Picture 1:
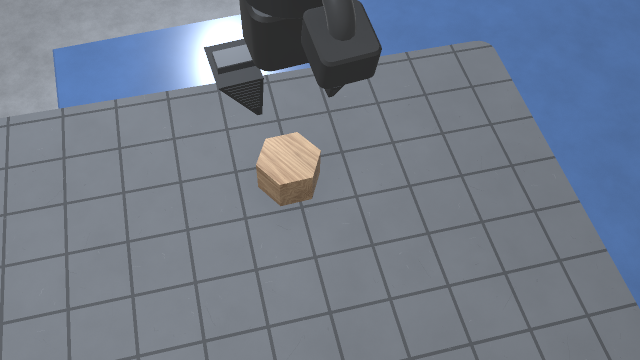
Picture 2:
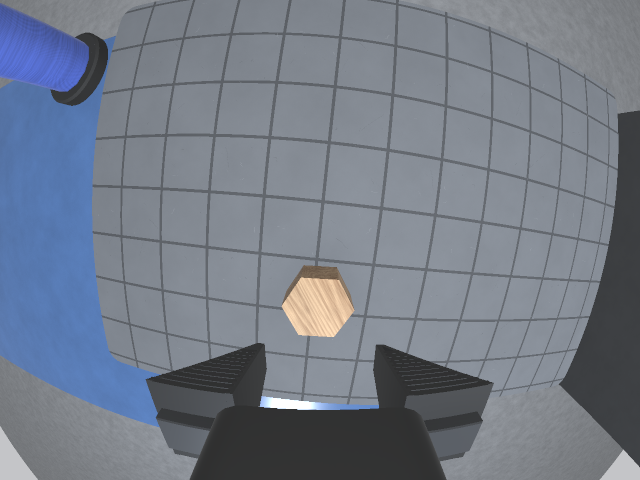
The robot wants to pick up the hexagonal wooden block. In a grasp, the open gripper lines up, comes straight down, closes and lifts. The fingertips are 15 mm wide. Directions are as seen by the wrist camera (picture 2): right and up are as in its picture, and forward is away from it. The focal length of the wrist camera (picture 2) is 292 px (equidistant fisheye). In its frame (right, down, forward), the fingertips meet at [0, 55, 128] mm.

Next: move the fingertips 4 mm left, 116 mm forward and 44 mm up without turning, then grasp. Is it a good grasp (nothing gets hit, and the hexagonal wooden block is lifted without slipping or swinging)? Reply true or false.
false
